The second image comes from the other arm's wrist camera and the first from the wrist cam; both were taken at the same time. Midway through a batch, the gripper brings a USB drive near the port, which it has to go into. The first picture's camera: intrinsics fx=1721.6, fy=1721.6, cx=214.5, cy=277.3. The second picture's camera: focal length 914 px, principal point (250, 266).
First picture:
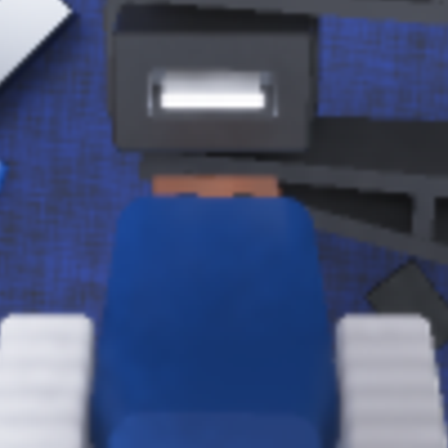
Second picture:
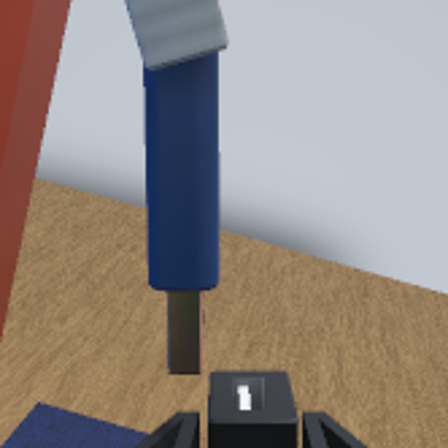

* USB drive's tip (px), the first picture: (215, 198)
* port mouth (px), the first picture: (212, 94)
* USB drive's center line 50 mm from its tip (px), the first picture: (215, 435)
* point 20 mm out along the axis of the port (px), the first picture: (211, 157)
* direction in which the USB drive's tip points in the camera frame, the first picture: [0.00, -0.37, 0.93]
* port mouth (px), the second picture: (251, 393)
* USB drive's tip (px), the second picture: (186, 360)
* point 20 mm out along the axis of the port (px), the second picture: (251, 253)
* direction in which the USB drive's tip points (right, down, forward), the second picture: [0.00, 0.97, 0.23]
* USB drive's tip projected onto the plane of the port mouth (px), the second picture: (187, 394)
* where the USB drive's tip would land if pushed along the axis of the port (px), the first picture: (215, 181)

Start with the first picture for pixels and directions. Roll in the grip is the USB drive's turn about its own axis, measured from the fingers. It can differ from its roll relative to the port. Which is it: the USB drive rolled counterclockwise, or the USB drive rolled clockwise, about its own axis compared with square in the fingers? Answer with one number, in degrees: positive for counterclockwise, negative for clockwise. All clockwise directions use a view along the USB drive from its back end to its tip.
-1

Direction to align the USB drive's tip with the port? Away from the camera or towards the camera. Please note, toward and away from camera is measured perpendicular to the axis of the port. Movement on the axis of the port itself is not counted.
towards

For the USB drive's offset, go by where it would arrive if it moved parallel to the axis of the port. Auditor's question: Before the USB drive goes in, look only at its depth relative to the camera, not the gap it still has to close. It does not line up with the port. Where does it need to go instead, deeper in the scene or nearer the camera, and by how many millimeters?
Nearer the camera, 8.9 mm

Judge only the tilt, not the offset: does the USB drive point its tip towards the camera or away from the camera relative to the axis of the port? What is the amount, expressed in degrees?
0 deg

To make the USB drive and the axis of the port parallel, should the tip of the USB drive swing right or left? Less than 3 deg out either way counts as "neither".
neither

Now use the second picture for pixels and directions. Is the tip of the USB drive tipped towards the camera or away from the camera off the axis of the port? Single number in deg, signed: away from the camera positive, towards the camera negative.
0
